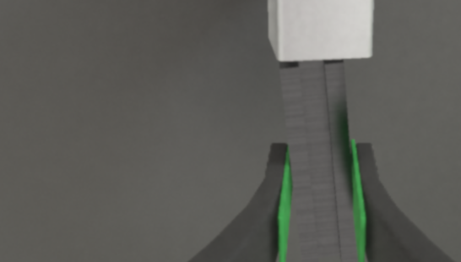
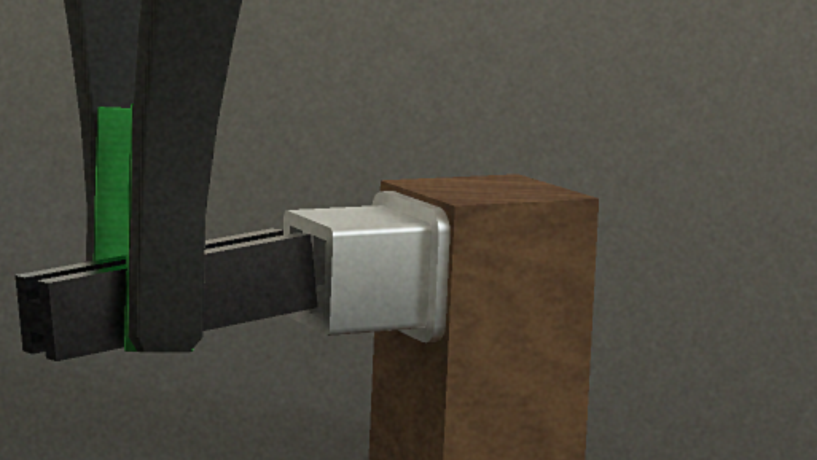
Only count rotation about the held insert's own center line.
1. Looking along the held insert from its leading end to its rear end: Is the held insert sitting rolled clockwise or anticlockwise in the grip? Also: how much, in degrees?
anticlockwise, 4°

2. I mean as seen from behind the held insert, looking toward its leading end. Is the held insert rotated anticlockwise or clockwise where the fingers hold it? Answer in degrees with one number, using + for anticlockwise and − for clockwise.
-4

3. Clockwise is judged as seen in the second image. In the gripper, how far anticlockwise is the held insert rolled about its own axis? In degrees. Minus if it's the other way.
-4
